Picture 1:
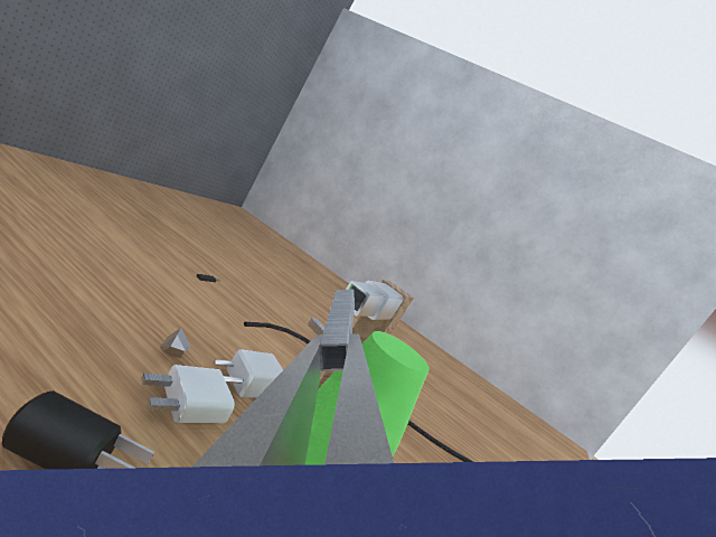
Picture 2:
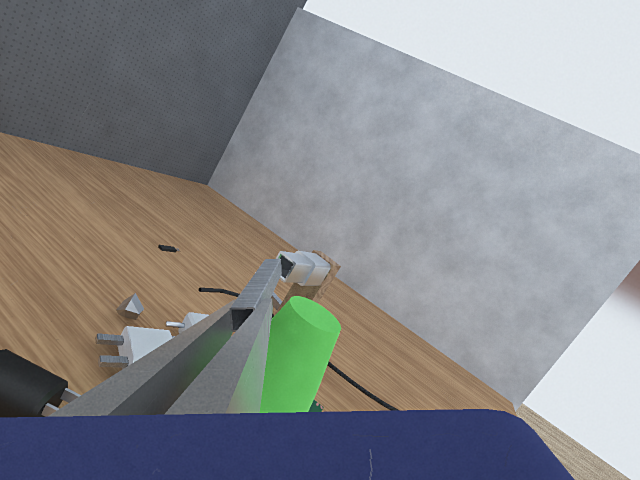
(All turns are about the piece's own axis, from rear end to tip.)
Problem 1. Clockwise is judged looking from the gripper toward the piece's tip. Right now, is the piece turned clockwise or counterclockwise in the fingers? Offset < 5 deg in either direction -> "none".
none
